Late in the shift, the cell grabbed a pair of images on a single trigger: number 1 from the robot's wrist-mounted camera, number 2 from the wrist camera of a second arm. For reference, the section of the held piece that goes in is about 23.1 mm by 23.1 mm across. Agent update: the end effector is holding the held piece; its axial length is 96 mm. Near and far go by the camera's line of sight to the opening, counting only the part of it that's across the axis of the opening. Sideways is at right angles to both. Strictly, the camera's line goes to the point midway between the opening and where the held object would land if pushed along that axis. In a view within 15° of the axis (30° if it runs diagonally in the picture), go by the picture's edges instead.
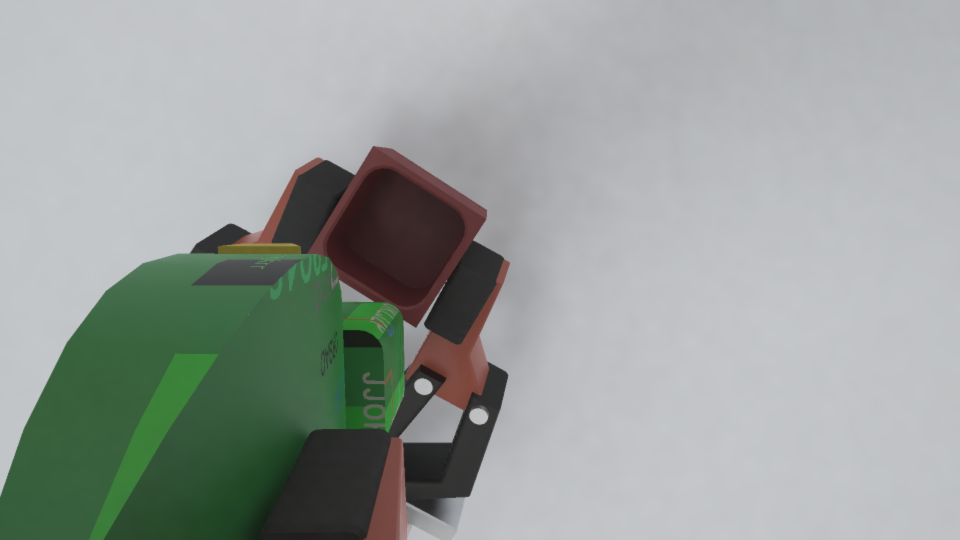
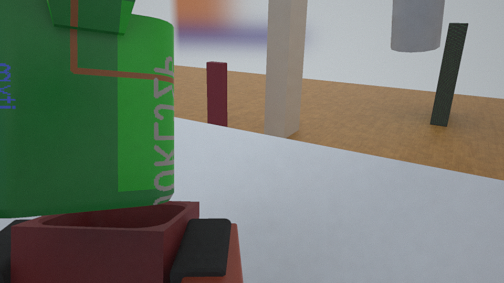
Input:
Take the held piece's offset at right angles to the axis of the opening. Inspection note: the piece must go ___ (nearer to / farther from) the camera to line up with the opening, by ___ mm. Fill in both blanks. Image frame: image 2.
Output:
Farther from, 24.5 mm

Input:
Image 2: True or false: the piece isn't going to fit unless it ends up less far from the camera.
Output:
False

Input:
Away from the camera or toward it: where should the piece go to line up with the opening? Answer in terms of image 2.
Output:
Away from it

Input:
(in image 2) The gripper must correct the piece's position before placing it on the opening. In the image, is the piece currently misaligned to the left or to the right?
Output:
To the left

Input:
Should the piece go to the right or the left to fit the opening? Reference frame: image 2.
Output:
It should go to the right.
